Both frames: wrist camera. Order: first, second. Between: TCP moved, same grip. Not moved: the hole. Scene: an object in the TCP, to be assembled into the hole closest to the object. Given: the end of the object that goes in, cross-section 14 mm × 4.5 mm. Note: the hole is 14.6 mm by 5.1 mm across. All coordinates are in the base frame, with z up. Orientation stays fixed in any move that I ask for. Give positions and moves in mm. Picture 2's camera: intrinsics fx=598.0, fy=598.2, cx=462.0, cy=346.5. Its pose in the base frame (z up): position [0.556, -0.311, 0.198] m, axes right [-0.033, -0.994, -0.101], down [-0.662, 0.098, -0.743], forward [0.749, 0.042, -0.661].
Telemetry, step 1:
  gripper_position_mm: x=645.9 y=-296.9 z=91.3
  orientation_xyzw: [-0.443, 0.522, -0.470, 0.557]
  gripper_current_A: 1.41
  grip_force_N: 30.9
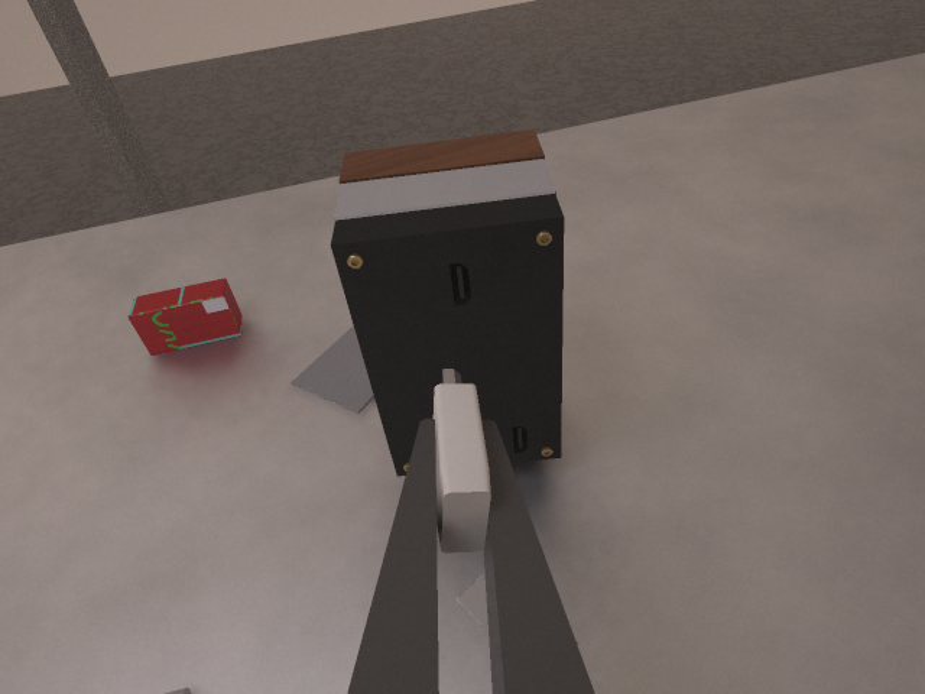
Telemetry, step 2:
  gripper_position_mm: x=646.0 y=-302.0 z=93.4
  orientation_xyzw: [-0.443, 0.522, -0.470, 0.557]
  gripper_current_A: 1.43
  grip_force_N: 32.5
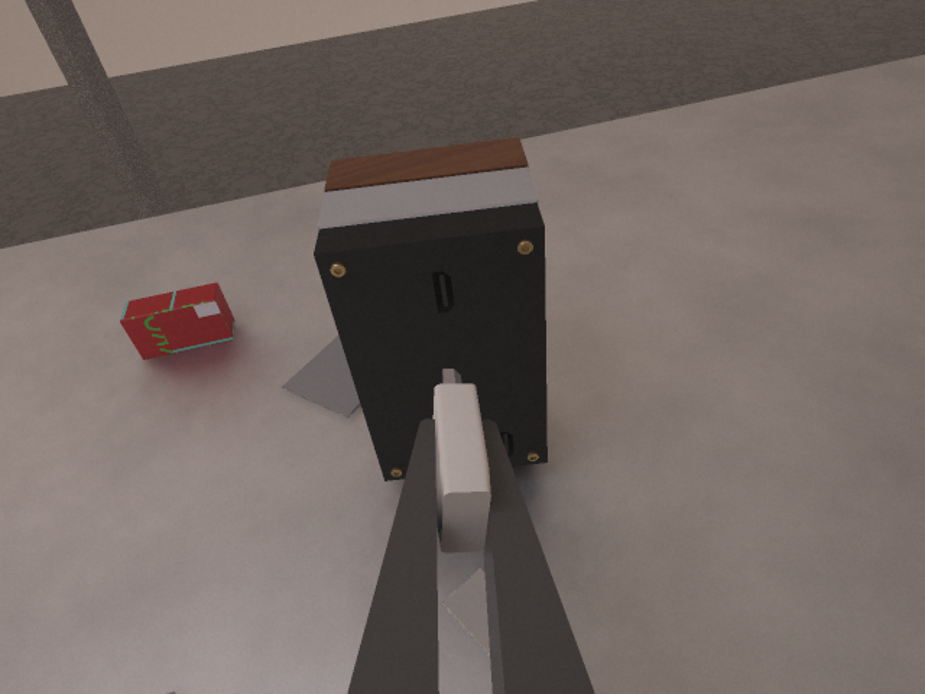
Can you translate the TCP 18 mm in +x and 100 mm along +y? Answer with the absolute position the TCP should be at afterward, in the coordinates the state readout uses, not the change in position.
x=664.0 y=-202.0 z=93.4
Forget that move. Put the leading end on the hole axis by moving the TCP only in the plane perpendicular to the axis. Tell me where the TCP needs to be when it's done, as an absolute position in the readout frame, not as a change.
x=646.0 y=-302.2 z=98.0
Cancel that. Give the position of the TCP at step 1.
x=645.9 y=-296.9 z=91.3
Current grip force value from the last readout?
32.5 N
